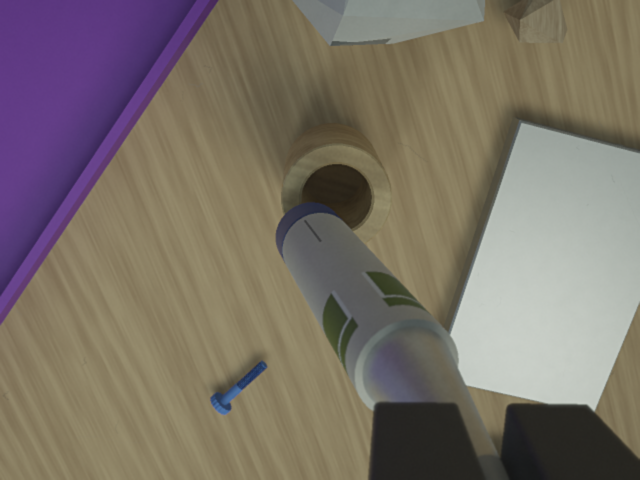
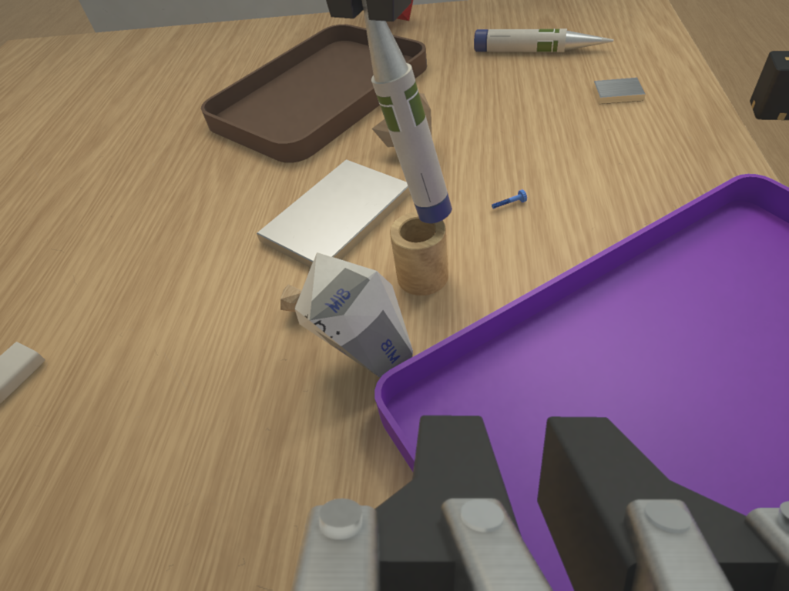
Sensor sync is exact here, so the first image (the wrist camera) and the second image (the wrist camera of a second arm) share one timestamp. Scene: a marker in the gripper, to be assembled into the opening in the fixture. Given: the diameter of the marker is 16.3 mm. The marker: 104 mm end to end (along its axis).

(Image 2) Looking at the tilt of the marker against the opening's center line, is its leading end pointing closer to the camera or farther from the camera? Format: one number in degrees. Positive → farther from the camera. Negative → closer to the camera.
-5

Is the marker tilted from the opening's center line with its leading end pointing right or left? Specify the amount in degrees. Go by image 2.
right, 11°

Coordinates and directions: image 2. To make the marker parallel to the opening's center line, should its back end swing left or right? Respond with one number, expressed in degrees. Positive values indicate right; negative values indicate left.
11

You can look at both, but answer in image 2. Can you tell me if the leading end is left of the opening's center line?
no

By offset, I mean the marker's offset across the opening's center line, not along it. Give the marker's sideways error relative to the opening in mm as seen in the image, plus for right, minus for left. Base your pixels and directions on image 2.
+9.2 mm

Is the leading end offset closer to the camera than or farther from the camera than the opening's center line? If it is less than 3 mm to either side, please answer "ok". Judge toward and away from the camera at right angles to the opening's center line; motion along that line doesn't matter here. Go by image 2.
farther
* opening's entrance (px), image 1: [336, 199]
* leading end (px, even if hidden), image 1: [308, 234]
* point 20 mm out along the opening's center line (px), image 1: [340, 222]
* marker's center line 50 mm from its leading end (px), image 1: [370, 318]
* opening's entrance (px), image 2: [417, 229]
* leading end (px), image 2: [435, 213]
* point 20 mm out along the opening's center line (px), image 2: [414, 196]
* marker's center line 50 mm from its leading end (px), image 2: [405, 118]
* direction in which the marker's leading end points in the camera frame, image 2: [0.30, 0.69, 0.66]
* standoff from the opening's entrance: 5.2 mm
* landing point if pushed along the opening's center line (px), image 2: [436, 222]
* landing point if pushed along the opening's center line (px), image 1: [308, 228]
